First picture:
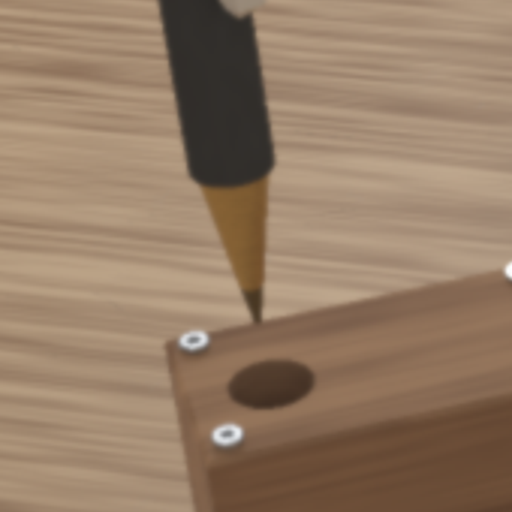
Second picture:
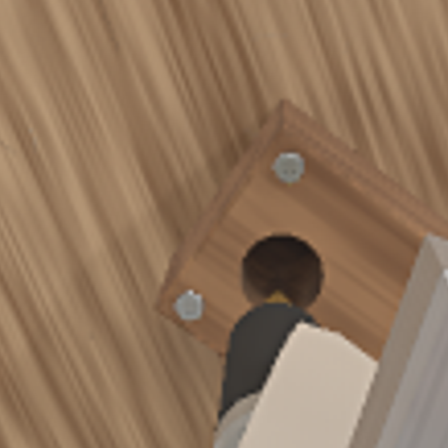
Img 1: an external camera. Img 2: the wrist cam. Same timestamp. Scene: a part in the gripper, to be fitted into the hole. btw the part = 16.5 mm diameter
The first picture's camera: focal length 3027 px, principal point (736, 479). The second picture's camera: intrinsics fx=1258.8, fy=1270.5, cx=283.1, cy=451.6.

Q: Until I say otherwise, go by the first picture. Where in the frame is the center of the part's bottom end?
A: (257, 321)

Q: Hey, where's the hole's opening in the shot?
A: (271, 384)

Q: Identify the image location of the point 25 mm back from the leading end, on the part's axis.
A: (239, 210)

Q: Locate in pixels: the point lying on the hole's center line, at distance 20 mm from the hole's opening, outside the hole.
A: (258, 299)

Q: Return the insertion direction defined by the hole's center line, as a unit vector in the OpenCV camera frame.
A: [0.04, 0.80, 0.60]

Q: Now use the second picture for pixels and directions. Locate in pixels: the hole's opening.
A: (281, 276)

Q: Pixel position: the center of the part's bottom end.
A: (277, 295)

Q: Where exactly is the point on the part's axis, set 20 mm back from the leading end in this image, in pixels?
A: (277, 324)

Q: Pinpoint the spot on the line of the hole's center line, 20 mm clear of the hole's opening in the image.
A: (281, 303)

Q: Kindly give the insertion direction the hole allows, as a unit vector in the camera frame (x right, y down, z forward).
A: [0.00, -0.39, 0.92]

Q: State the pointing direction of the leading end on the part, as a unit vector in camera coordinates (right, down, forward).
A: [0.00, -0.38, 0.93]

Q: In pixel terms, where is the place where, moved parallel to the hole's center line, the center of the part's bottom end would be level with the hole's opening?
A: (278, 274)

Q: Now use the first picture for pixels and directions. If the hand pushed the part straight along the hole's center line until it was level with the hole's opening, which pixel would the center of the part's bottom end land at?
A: (268, 385)

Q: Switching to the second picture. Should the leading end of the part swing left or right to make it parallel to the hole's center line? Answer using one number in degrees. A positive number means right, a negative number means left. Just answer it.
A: 0

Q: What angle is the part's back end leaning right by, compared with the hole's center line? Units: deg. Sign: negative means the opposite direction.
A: 0

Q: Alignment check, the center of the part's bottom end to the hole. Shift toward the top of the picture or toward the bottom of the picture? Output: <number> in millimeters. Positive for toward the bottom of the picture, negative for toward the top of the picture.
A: 0.2

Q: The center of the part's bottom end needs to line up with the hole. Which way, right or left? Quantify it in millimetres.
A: 0.7 mm right
